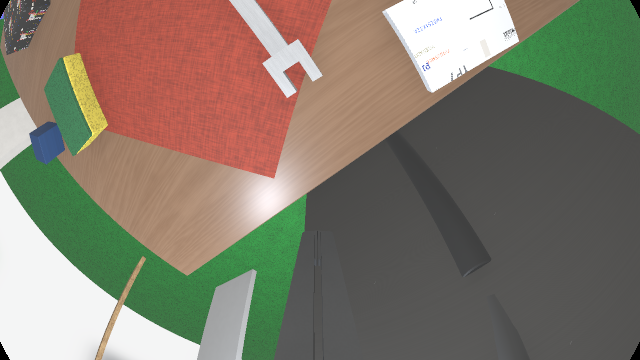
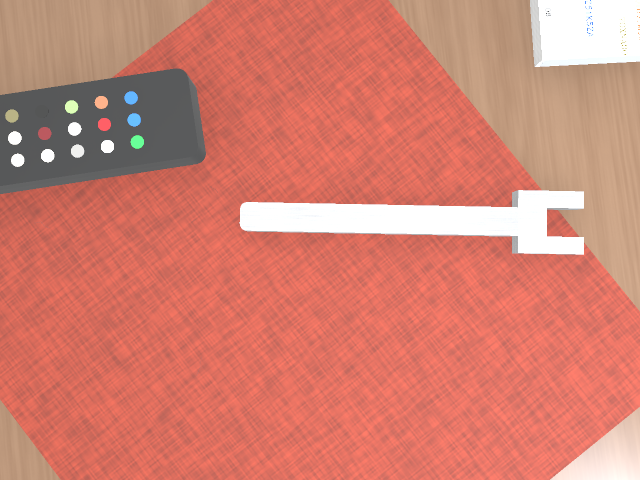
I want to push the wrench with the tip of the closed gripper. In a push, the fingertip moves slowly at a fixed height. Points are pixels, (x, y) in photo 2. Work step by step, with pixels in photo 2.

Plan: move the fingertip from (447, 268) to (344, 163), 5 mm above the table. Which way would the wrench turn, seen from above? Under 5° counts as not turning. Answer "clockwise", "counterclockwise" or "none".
Center of mass: (426, 220)
Looking along the push, its line passes 10 mm left of the center of mass.
Pushing on the left turns it clockwise.
Answer: clockwise
